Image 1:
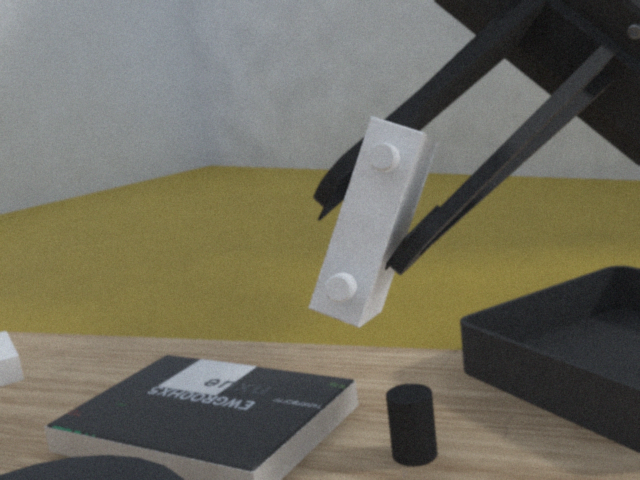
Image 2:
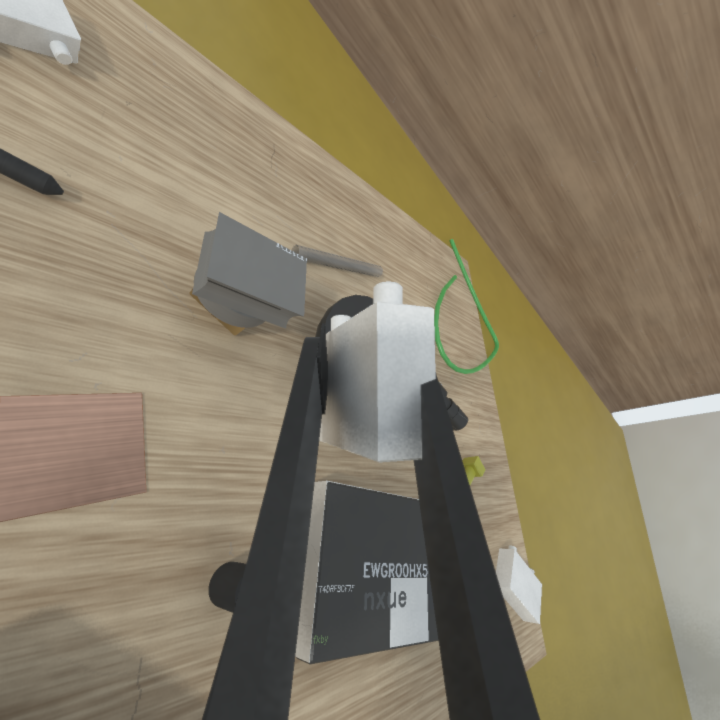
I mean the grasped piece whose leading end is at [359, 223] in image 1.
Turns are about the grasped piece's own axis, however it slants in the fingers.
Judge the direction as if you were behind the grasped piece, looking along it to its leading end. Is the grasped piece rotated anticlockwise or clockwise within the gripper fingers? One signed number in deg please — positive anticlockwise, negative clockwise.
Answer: -22
